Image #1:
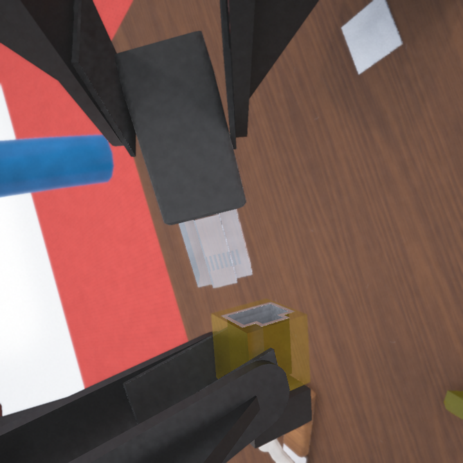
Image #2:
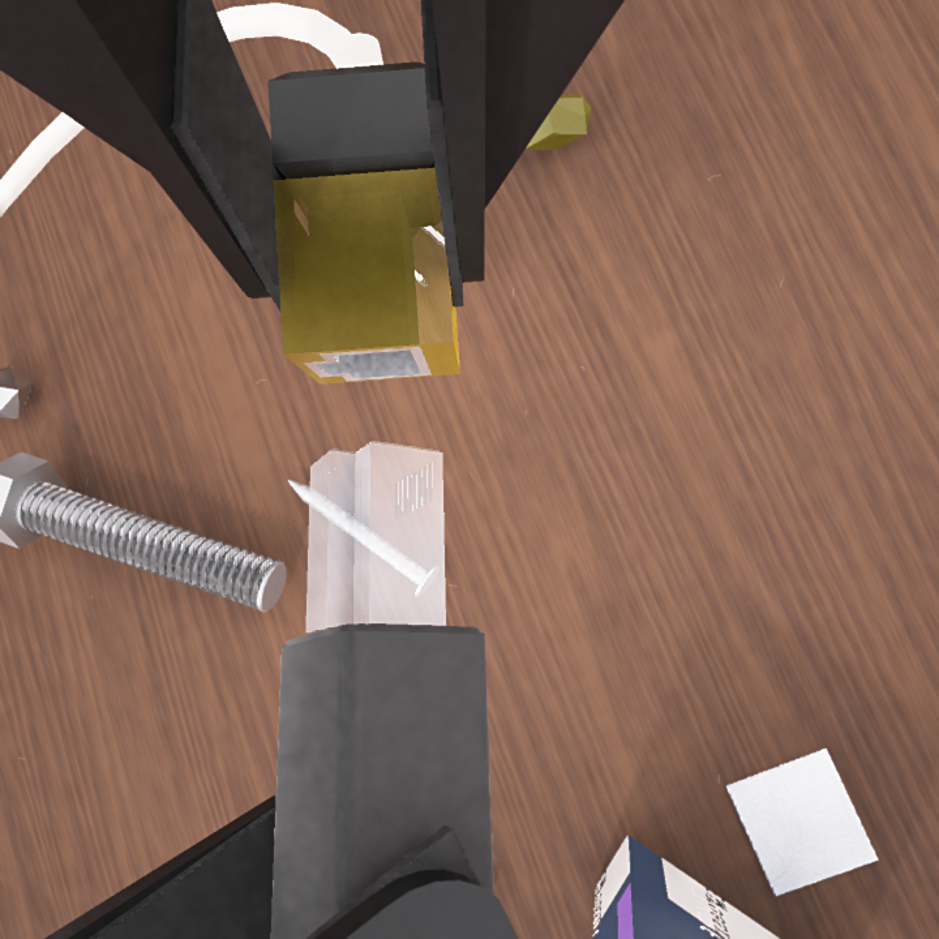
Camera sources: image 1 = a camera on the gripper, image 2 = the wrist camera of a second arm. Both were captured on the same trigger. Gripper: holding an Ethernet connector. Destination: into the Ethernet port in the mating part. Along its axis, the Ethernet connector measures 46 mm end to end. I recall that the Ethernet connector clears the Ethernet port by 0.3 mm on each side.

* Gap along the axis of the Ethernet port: 10.3 mm
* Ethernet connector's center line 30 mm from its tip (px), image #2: (378, 829)
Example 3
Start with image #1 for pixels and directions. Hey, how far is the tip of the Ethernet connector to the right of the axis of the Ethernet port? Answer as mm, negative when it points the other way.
-6.5
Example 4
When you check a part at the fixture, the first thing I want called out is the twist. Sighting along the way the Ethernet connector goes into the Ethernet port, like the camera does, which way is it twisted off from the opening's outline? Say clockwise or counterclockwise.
clockwise
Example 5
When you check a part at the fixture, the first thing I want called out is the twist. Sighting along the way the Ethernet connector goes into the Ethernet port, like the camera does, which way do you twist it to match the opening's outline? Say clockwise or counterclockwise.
counterclockwise
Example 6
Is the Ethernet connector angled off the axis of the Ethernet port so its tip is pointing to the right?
Yes
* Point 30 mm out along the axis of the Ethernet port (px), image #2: (399, 671)
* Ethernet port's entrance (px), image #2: (380, 365)
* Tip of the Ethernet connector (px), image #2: (379, 463)
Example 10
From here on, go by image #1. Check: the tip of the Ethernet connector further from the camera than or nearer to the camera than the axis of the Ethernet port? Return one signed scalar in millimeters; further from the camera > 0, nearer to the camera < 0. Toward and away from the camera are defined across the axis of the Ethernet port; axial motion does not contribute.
-3.6
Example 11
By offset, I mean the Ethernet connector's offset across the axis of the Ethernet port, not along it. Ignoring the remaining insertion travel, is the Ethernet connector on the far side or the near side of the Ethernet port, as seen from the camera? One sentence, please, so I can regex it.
It is on the near side.
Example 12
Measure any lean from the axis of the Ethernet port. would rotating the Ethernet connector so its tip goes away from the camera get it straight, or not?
no
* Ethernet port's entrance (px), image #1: (257, 313)
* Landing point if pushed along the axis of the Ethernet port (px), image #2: (372, 349)
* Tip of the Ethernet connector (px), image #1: (225, 275)
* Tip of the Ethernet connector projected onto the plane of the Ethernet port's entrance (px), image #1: (229, 321)
